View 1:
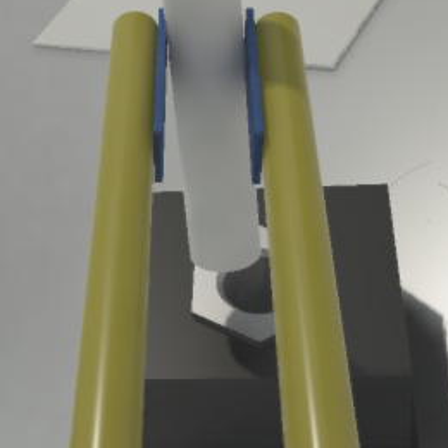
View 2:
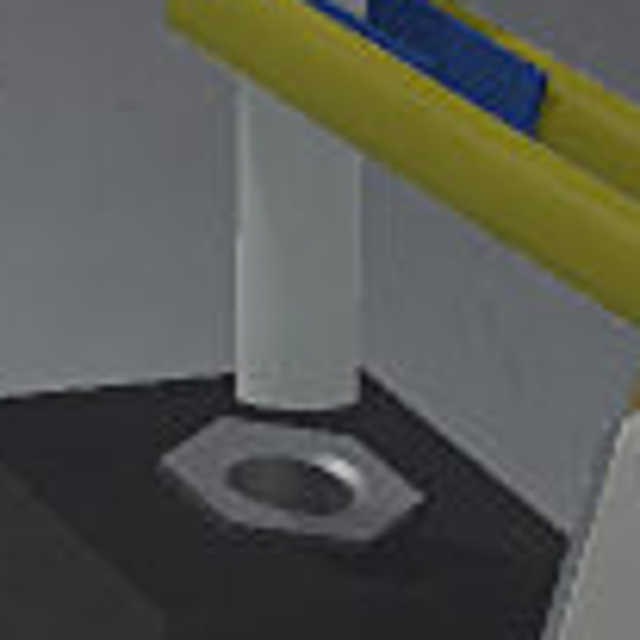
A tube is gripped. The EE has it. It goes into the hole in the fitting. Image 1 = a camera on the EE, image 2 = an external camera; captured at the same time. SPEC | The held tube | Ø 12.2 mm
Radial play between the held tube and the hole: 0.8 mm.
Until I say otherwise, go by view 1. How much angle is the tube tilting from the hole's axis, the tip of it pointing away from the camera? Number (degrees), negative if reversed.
-16

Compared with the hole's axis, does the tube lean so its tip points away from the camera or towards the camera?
towards

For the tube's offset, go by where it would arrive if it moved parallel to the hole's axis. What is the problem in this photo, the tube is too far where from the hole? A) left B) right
A

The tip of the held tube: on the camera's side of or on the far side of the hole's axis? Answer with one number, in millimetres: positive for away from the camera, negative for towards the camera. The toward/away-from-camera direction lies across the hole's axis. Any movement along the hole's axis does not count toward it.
-3.9

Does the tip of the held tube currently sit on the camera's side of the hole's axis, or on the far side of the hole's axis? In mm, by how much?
3.9 mm to the camera's side

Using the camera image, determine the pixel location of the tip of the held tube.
(225, 252)

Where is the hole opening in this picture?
(259, 280)

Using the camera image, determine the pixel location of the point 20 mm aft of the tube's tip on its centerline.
(215, 149)

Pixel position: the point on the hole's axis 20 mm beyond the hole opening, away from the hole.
(252, 202)

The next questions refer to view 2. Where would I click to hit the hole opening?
(293, 478)

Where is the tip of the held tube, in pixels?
(296, 396)

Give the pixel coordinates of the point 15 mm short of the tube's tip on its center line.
(298, 250)

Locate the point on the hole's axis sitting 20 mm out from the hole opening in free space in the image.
(327, 305)

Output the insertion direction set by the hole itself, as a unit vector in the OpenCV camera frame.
[-0.24, 0.85, 0.48]

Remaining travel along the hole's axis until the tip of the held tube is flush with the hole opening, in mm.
12.3 mm

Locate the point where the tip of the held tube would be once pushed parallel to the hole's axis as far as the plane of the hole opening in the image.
(275, 502)

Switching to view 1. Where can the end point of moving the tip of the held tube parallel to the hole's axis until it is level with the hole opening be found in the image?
(230, 299)

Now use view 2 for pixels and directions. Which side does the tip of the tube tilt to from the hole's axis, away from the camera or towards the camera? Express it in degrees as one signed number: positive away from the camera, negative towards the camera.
-12

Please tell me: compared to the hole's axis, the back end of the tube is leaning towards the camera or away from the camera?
away
